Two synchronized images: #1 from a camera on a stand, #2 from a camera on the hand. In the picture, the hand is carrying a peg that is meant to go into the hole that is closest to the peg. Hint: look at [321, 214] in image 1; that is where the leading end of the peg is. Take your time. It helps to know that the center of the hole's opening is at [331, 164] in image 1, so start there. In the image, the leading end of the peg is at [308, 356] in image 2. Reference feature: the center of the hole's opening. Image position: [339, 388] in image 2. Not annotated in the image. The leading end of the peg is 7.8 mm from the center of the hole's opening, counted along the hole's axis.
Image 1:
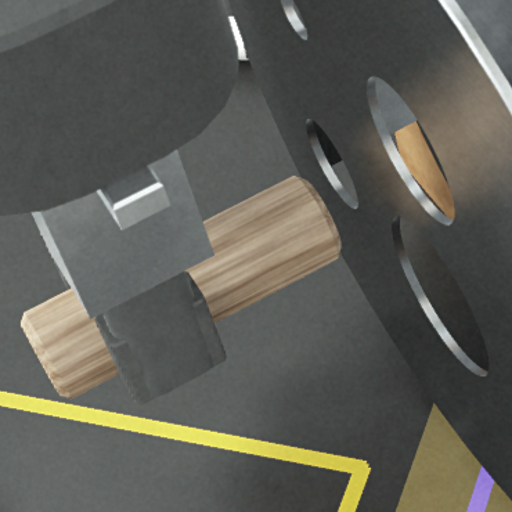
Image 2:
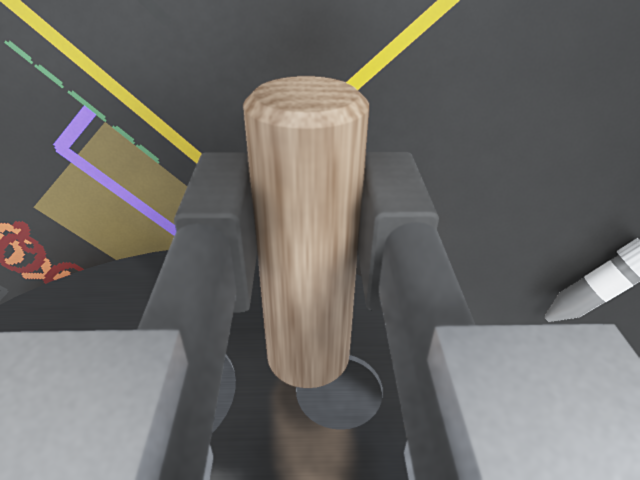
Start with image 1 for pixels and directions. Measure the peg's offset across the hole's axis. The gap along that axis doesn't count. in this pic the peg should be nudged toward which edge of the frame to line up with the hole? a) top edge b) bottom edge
a
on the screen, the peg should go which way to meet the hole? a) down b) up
b
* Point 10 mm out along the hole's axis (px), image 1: [292, 184]
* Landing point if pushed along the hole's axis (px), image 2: [309, 375]
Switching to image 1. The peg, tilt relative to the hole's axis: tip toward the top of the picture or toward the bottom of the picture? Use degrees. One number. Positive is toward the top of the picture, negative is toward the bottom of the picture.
-1
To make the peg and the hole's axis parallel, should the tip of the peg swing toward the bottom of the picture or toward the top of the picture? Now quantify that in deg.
Up, 1°
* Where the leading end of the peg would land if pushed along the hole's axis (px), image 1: [352, 197]
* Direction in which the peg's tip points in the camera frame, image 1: [0.84, -0.47, 0.26]
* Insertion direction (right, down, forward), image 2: [0.01, 0.80, 0.60]
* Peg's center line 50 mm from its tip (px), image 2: [307, 186]
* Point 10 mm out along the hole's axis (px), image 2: [339, 364]
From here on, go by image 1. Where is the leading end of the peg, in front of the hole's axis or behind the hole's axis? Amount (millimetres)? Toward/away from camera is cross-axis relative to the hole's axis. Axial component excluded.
In front, 1.8 mm
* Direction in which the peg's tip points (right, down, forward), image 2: [-0.01, 0.80, 0.60]
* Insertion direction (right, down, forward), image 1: [0.83, -0.48, 0.27]
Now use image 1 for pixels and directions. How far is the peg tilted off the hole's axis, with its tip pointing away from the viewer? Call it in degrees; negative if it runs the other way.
-1
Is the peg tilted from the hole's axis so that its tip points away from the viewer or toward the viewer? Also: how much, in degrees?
Toward, 1°
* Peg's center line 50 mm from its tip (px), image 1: [115, 320]
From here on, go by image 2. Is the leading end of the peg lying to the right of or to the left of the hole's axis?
Left
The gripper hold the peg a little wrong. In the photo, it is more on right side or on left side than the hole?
Left side
